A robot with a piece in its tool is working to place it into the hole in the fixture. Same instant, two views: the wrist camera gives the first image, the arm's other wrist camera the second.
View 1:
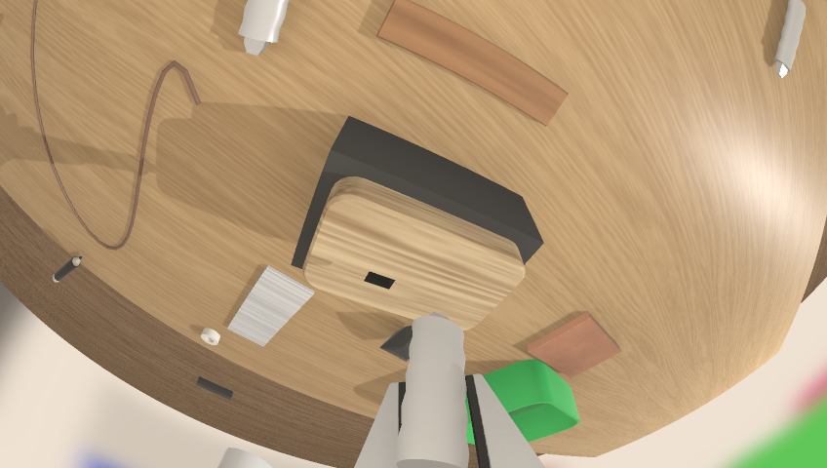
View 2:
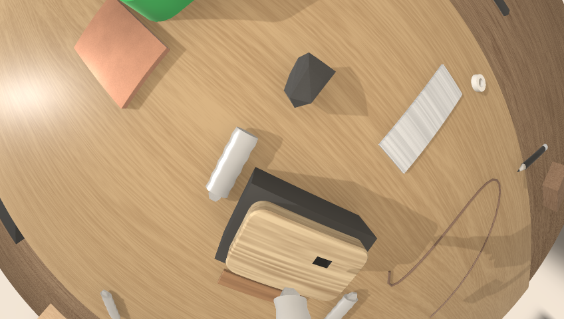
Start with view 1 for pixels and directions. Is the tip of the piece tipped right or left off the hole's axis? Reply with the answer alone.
right
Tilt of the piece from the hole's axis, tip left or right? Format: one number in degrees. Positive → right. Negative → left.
5
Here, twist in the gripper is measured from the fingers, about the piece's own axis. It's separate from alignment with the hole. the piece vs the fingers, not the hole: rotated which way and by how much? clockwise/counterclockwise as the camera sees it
clockwise, 30°
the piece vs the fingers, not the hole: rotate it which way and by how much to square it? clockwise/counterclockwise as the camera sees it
counterclockwise, 30°
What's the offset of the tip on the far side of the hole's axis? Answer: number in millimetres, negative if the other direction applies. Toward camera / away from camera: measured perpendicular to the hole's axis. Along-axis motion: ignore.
-2
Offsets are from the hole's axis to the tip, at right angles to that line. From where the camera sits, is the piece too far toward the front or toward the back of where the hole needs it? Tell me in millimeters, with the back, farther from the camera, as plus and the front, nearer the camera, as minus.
-2 mm
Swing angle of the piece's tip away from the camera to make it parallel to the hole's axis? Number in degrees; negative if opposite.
-13
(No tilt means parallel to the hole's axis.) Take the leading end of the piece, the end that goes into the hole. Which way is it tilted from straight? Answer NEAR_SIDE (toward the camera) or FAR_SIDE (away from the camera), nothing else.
FAR_SIDE
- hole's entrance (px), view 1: (379, 280)
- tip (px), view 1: (438, 316)
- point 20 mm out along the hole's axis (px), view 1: (375, 325)
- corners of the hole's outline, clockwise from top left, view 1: (369, 271), (395, 280), (389, 289), (363, 280)
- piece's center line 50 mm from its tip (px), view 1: (432, 460)
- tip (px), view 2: (288, 288)
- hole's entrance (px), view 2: (322, 262)
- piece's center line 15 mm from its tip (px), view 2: (293, 314)
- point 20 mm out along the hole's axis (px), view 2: (330, 286)
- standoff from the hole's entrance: 18 mm
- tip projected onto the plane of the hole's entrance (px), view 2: (285, 266)
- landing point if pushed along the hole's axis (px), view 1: (436, 276)
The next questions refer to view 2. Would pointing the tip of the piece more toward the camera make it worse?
Yes
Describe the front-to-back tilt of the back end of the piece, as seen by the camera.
Leaning away from the camera
